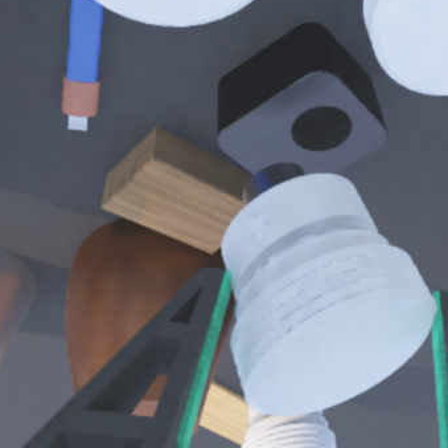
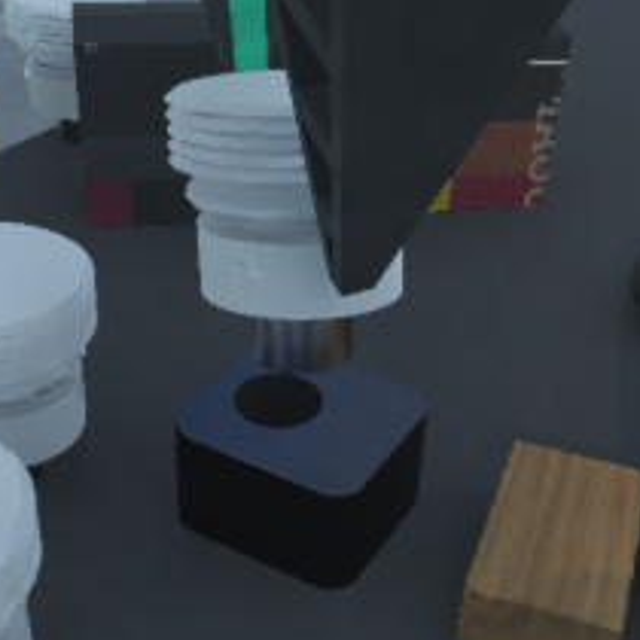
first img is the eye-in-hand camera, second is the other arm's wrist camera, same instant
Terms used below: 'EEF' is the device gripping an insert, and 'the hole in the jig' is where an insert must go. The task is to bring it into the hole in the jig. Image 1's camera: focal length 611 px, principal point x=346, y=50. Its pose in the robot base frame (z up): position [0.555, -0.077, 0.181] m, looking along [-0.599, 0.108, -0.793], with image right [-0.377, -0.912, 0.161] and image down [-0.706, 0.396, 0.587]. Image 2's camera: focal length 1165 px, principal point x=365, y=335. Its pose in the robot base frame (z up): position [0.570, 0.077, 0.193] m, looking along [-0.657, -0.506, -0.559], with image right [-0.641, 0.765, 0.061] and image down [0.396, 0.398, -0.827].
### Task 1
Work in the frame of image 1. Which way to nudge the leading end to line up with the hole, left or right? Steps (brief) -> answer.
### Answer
Leading end at x=275, y=185, hole at x=321, y=129
Gap along the axis ≈ 20.0 mm
Pushed straight in, it lands at x=270, y=130
Its miss has a component of 51.2 px left
Scale that way ≈ 3.62 px/mm
Offset = 51.2 / 3.62 = 14.1 mm
Answer: right

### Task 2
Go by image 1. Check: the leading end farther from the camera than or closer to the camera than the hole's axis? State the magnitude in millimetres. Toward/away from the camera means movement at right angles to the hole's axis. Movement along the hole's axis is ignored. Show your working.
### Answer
Image 1: leading end at x=275, y=185, hole at x=321, y=129
Image 2: leading end at x=304, y=355, hole at x=278, y=399
Let g be the gap along the axis, d the offset away from image 1's camera, and s the offset to the right in image 1
s ≈ -14.1 mm
In image 1 it looks 11.5 mm out along the axis: 0.7 g + 0.72 d + 0.04 s = 11.5
In image 2 it looks 4.3 mm across the axis (right is positive): 0.88 d - 0.47 s = 4.3
Solving: g = 20.0 mm, d = -2.6 mm
Answer: 2.6 mm closer

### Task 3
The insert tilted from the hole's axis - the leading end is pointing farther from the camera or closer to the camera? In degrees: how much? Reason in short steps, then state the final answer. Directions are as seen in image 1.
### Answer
If it were straight, the insert would be seen about 49° from end-on
It's seen about 52° from end-on
Its back end leans 52 - 49 = 3° farther from the camera, so its leading end points closer to the camera
Answer: 3° closer

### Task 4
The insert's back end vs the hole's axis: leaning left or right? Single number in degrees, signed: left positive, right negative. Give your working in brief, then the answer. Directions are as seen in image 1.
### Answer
Leading end at x=275, y=185
30 mm back along its center line: x=318, y=289
If it were straight, that would be at x=285, y=295
The difference has a component of 33.9 px right
At about 4.76 px/mm, that's 33.9 / 4.76 = 7.1 mm
Its back end leans asin(7.1 / 30) = 14° that way, so its leading end points left
Answer: -14
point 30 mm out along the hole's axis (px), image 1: x=337, y=215
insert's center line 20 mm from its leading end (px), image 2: x=300, y=243
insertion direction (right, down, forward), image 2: [-0.06, 0.83, 0.56]
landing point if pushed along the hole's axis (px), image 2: x=300, y=446

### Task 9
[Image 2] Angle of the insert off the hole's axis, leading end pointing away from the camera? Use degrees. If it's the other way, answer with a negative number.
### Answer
-14

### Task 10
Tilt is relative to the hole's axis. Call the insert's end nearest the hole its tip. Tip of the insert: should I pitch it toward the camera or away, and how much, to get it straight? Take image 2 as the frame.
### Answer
Away, 14°

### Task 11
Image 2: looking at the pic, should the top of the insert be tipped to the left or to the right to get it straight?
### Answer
right
